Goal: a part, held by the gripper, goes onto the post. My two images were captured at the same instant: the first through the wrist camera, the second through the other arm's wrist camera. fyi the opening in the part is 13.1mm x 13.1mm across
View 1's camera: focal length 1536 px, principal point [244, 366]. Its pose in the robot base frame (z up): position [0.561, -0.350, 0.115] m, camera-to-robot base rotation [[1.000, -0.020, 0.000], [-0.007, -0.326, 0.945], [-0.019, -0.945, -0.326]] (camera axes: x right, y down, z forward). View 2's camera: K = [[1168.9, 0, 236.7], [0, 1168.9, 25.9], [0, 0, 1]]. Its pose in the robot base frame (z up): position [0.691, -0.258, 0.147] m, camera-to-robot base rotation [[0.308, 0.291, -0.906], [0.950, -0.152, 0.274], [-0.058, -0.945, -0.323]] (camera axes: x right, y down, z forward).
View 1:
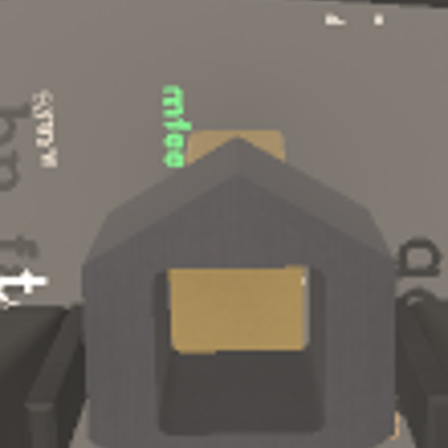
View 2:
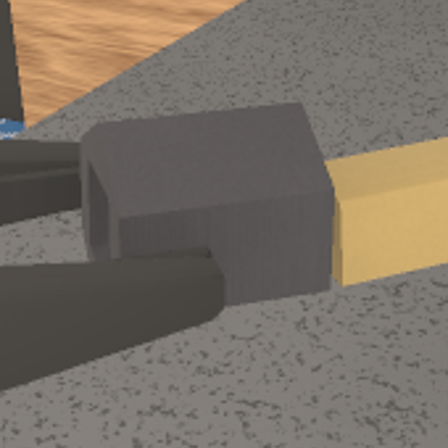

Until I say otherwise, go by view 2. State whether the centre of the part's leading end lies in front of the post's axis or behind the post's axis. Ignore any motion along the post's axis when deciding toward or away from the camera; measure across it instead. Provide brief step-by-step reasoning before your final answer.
View 2: leading end at [299, 199], post at [323, 224]
View 1: leading end at [239, 282], post at [237, 319]
Let g be the gap along the axis, d the offset away from view 2's camera, and s the offset downward in view 2
s ≈ -3.9 mm
In view 2 it looks 2.4 mm out along the axis: 0.95 g + 0.31 d = 2.4
In view 1 it looks 0.2 mm across the axis (right is positive): -0.86 d + 0.5 s = 0.2
Solving: g = 3.3 mm, d = -2.5 mm
Answer: In front

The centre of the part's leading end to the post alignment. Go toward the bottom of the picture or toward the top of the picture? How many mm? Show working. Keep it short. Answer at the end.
Leading end at [299, 199], post at [323, 224]
Gap along the axis ≈ 3.4 mm
Pushed straight on, it lands at [322, 194]
Its miss has a component of 29.9 px toward the top of the picture
Scale that way ≈ 7.63 px/mm
Offset = 29.9 / 7.63 = 3.9 mm
Answer: Down, 3.9 mm

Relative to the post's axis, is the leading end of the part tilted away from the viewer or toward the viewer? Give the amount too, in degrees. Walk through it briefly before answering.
If it were straight, the part would be seen about 73° from end-on
It's seen about 71° from end-on
Its back end leans 73 - 71 = 2° toward the viewer, so its leading end points away from the viewer
Answer: Away, 2°
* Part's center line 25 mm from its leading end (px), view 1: [240, 347]
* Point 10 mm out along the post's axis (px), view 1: [237, 352]
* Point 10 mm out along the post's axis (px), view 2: [252, 239]
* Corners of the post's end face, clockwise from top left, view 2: [304, 162], [340, 202], [343, 289], [307, 244]
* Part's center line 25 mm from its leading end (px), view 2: [112, 223]
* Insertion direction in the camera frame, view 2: [0.95, -0.15, 0.27]
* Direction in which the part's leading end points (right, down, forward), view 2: [0.95, -0.08, 0.30]
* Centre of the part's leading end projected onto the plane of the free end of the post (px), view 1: [239, 273]
